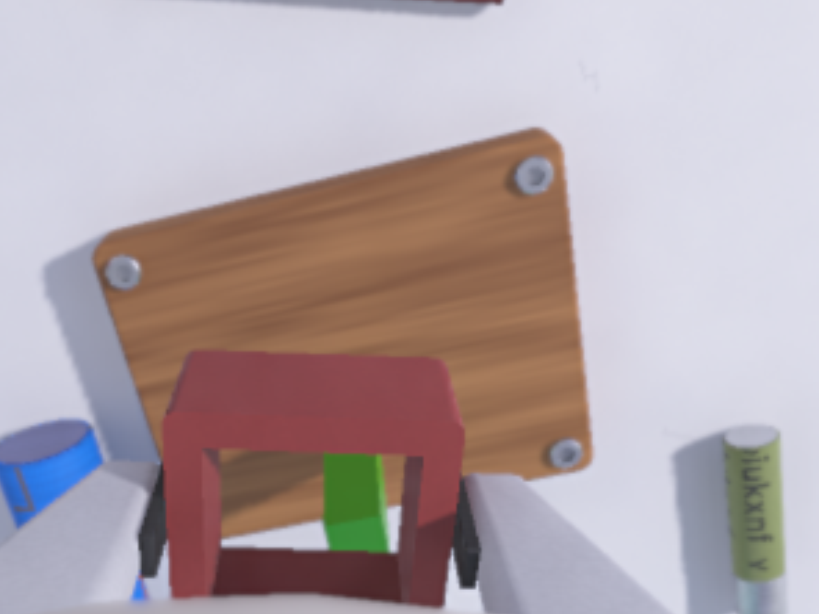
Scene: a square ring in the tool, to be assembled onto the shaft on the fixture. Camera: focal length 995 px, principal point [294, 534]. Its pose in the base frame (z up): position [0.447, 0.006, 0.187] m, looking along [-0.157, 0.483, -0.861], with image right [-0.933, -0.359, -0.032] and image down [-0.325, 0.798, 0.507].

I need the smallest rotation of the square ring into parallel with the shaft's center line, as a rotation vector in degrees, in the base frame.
[0, 0, 0]

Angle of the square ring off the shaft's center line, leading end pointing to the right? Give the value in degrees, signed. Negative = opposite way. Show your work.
Leading end at [311, 470]
10 mm back along its center line: [310, 516]
If it were straight, that would be at [310, 516]
The difference has a component of 0.0 px to the right
At about 10.23 px/mm, that's 0.0 / 10.23 = 0.0 mm
Its rear end leans asin(0.0 / 10) = 0° that way
Answer: 0

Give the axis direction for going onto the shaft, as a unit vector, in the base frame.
[0.00, 0.00, -1.00]

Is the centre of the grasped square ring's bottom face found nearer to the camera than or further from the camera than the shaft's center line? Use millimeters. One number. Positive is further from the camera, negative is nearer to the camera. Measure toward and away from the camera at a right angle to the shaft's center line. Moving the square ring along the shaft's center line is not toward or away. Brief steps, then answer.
Leading end at [311, 470], shaft at [357, 546]
Gap along the axis ≈ 38.4 mm
Pushed straight on, it lands at [316, 346]
Its miss has a component of 199.9 px nearer to the camera
Scale that way ≈ 6.11 px/mm
Offset = 199.9 / 6.11 = 32.7 mm
Answer: -32.7

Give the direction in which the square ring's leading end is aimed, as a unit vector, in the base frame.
[0.00, 0.00, -1.00]

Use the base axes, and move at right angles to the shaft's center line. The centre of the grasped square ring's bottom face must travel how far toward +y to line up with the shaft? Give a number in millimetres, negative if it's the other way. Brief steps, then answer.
Move to the right ≈ 5.7 mm, along [-0.92, -0.39, 0.00]
Move further from the camera ≈ 32.7 mm, along [-0.39, 0.92, 0.00]
y: 5.7 × -0.39 + 32.7 × 0.92 = 27.9 mm
Answer: 27.9

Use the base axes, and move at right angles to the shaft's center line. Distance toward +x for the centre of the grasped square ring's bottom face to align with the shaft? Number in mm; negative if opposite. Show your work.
Move to the right ≈ 5.7 mm, along [-0.92, -0.39, 0.00]
Move further from the camera ≈ 32.7 mm, along [-0.39, 0.92, 0.00]
x: 5.7 × -0.92 + 32.7 × -0.39 = -18.0 mm
Answer: -18.0

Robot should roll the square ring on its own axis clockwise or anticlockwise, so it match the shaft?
anticlockwise

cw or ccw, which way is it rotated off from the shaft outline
cw

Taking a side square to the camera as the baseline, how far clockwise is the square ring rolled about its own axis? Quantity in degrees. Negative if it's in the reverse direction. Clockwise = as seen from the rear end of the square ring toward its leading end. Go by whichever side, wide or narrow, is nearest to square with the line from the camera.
0

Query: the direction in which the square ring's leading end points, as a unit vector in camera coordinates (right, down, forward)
[0.03, -0.51, 0.86]
